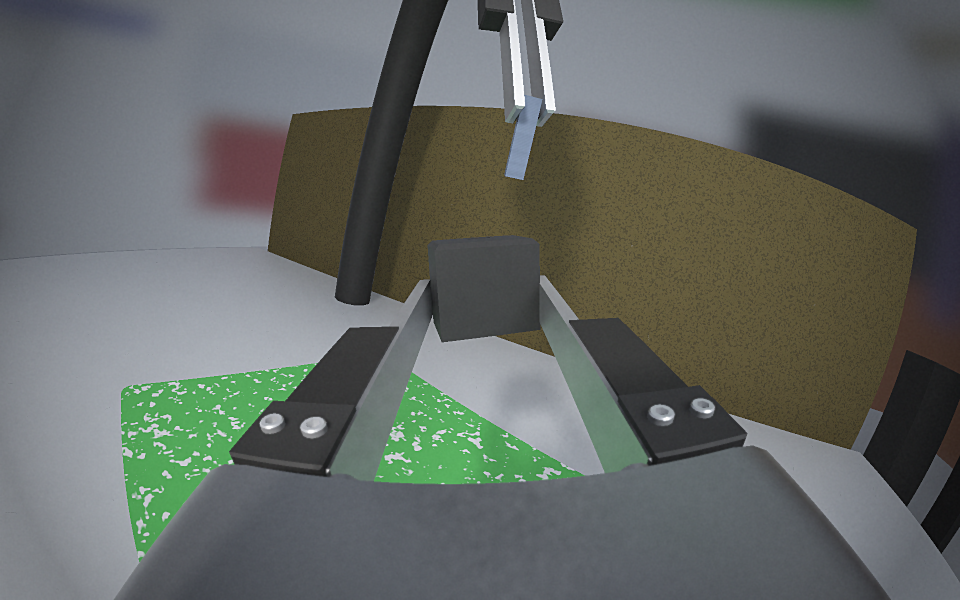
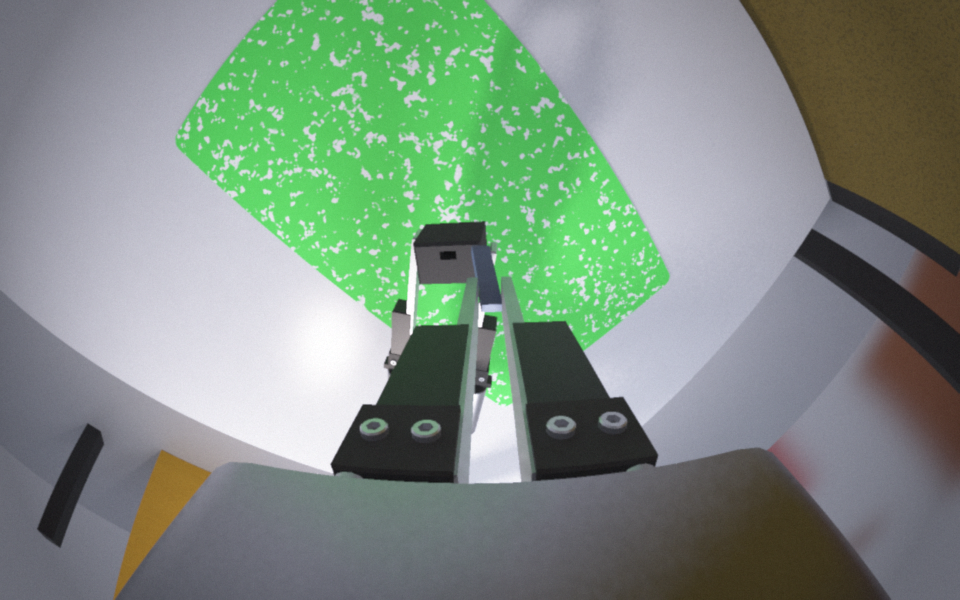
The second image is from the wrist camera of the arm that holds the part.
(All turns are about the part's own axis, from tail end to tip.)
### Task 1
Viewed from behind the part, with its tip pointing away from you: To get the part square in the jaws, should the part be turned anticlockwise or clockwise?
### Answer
anticlockwise
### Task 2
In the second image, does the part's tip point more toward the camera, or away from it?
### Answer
away
